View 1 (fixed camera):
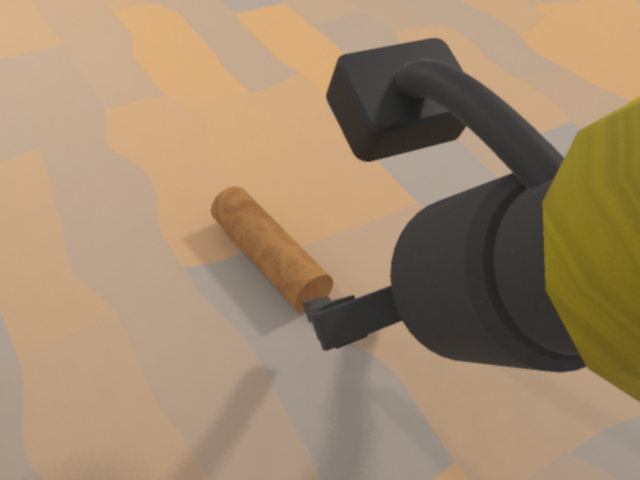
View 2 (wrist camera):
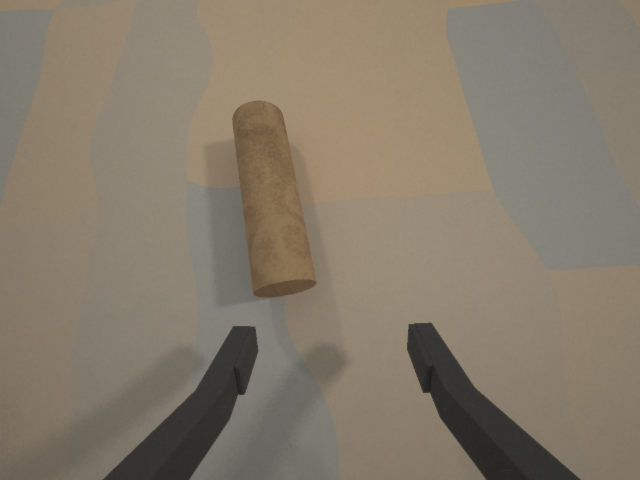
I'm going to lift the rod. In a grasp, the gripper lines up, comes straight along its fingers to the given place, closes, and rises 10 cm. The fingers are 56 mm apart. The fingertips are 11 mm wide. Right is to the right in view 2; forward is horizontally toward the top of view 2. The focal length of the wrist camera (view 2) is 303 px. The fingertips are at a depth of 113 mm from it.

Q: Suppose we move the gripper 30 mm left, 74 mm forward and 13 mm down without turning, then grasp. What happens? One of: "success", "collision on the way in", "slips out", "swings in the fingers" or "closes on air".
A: success
